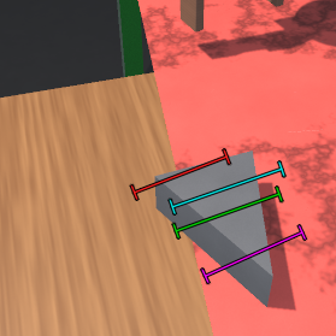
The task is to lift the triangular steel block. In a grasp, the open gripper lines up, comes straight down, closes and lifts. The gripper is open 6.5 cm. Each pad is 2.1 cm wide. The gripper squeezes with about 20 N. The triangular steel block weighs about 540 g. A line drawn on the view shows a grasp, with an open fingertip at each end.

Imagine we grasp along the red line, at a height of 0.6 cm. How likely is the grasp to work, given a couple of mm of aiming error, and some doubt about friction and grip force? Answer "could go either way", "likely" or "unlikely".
unlikely
